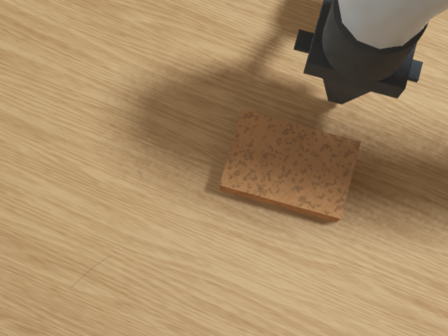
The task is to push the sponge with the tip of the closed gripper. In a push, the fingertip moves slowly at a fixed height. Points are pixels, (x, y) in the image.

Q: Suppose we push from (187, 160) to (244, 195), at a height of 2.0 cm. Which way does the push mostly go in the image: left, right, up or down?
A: right

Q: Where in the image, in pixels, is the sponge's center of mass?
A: (289, 166)

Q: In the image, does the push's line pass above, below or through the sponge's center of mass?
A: Below it

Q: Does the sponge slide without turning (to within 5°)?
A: No
